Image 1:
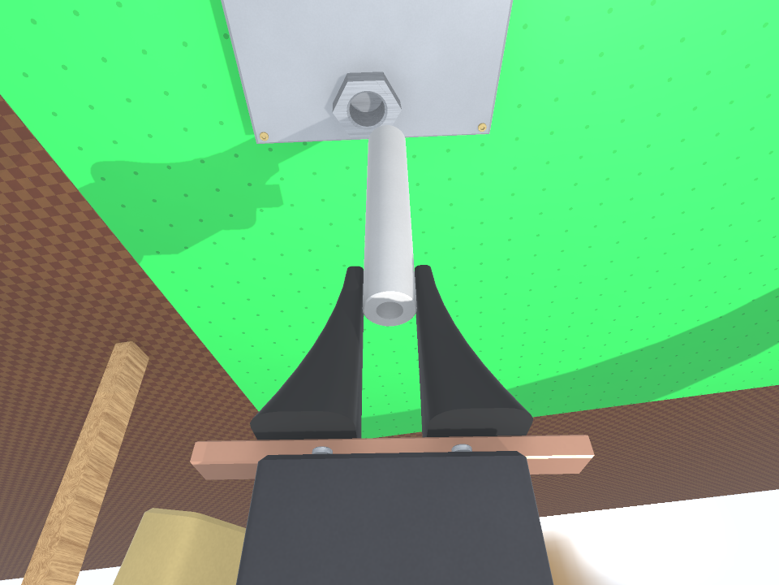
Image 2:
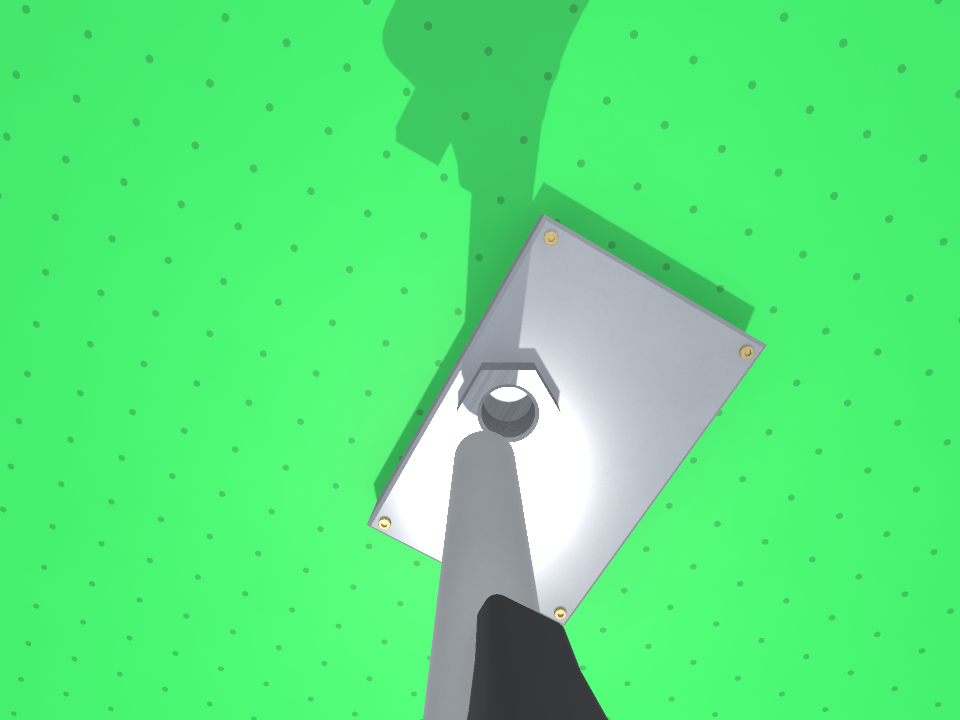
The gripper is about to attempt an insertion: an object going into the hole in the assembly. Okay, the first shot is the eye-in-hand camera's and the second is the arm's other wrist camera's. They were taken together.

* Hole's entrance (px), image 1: [367, 111]
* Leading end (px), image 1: [386, 142]
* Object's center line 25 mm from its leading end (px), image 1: [387, 172]
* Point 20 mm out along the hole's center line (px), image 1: [368, 131]
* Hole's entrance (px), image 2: [508, 413]
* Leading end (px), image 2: [484, 459]
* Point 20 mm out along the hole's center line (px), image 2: [509, 436]
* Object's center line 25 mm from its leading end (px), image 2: [485, 496]
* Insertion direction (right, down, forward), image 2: [0.04, -0.25, 0.97]
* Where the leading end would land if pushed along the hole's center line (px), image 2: [486, 429]
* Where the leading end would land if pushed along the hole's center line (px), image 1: [383, 117]
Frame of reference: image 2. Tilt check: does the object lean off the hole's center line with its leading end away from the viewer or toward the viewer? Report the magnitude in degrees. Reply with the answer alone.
3 deg away
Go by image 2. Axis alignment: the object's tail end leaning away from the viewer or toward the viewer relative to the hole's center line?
Toward
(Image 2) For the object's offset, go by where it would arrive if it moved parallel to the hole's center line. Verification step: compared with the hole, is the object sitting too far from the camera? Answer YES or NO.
YES
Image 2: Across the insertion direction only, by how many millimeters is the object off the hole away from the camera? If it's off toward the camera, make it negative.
+5.6 mm
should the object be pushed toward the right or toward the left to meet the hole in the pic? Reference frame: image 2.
toward the right
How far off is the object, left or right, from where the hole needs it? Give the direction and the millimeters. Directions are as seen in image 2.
7.3 mm left
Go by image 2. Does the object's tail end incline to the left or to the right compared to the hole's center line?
Right
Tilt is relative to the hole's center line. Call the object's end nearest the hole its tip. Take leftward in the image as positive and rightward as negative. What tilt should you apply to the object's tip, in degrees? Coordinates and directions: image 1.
3°
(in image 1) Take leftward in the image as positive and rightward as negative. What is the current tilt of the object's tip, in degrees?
-3°
